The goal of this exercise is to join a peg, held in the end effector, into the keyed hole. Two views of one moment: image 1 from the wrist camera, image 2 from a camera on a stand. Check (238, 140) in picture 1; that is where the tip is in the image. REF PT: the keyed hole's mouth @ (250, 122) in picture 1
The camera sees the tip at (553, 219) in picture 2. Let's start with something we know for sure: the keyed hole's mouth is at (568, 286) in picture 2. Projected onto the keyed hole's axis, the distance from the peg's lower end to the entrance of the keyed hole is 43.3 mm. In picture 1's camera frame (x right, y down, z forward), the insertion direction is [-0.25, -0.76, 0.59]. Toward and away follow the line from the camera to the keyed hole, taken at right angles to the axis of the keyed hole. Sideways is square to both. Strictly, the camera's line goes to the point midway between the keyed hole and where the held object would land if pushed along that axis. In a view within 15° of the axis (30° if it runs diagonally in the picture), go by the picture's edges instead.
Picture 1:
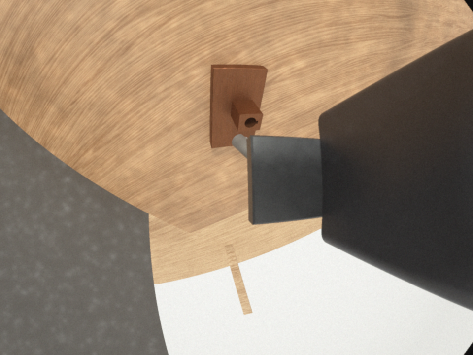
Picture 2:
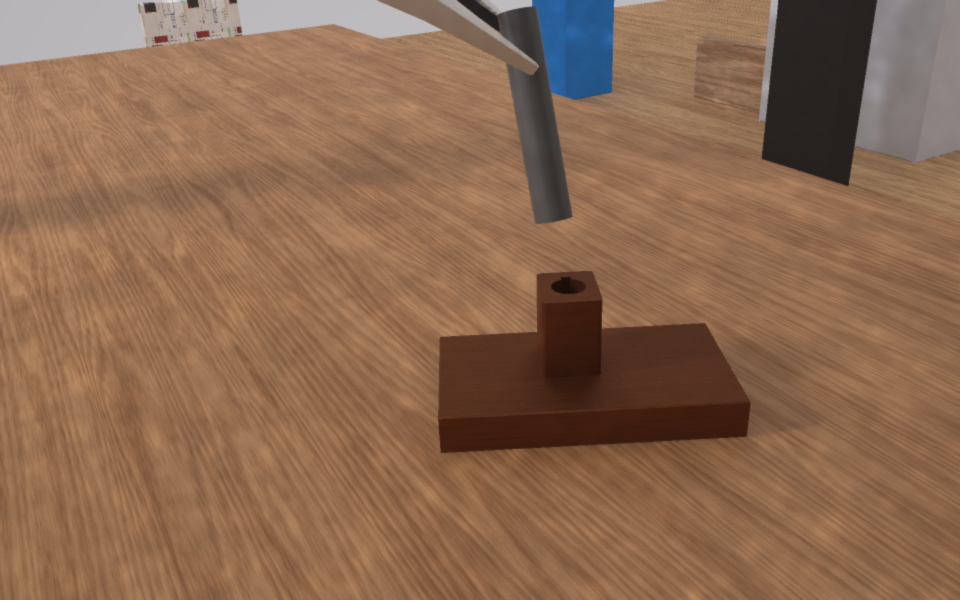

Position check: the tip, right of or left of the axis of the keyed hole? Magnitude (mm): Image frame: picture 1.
21.6 mm left

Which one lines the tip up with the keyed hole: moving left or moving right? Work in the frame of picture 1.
Right

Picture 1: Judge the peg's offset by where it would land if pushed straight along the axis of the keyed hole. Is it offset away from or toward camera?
Toward

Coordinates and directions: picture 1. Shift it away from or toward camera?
Away

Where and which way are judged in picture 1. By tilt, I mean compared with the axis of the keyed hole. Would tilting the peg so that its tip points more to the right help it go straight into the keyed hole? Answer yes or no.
yes
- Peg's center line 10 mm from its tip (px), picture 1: (243, 145)
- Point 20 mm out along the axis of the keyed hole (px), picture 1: (256, 132)
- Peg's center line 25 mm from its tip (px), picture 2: (542, 155)
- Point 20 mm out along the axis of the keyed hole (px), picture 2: (568, 244)
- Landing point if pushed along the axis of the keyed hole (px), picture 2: (554, 318)
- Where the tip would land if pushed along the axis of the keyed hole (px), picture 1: (227, 117)
